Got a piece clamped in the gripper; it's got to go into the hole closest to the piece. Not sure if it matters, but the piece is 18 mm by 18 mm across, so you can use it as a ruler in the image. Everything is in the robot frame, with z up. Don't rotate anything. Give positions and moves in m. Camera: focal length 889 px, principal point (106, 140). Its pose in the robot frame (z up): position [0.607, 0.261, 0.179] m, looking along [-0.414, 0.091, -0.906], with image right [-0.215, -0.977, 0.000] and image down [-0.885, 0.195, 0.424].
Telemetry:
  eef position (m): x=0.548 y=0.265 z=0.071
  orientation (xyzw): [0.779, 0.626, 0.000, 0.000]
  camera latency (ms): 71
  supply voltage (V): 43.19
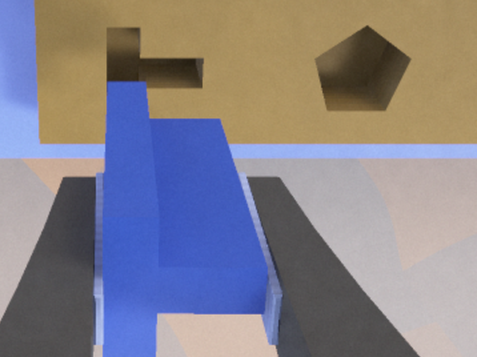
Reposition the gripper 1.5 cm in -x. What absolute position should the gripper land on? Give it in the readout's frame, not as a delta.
x=0.533 y=0.265 z=0.071
